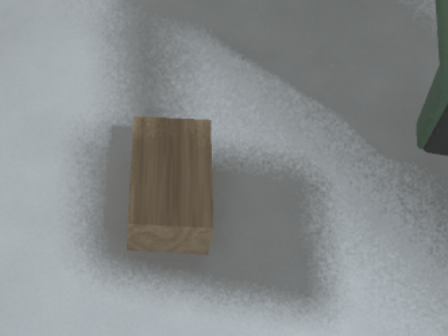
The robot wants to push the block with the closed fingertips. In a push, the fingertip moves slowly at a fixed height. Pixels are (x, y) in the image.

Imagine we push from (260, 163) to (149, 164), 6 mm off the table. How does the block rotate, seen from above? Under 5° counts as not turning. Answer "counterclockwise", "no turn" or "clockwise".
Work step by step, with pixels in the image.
In the image, it goes mostly left.
The center of mass is at (169, 183).
The push's line passes above the center of mass.
Pushing left, above the center of mass, turns it counterclockwise.
Answer: counterclockwise
